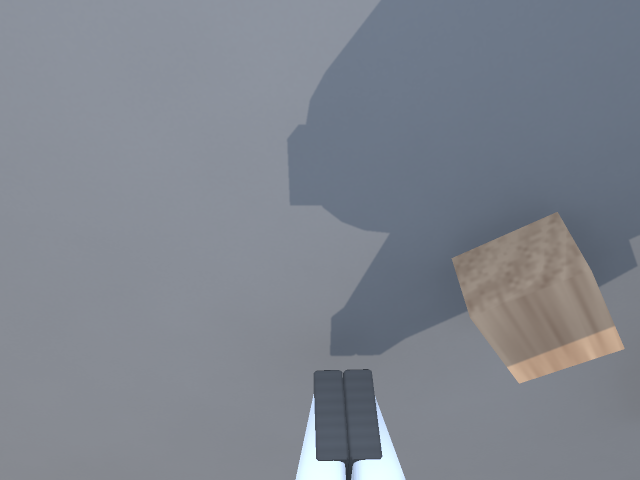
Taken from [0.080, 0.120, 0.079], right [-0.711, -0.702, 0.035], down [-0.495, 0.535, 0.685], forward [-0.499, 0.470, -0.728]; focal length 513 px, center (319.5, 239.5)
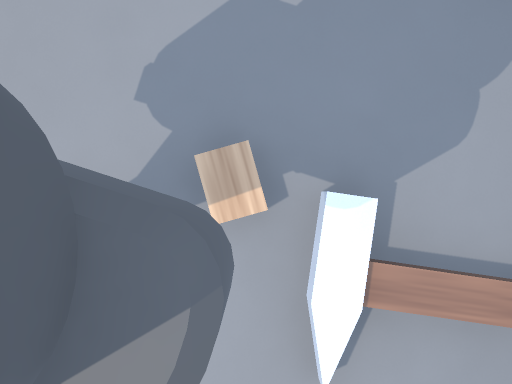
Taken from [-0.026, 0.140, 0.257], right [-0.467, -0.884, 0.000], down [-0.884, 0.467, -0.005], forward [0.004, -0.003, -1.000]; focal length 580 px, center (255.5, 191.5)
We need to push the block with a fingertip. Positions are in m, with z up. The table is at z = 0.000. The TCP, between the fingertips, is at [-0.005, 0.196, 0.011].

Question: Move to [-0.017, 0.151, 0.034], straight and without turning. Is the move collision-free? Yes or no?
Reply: Yes

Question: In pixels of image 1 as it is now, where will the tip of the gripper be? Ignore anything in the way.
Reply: [568, 422]

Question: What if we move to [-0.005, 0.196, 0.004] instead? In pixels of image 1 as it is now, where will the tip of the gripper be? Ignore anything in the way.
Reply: [339, 361]
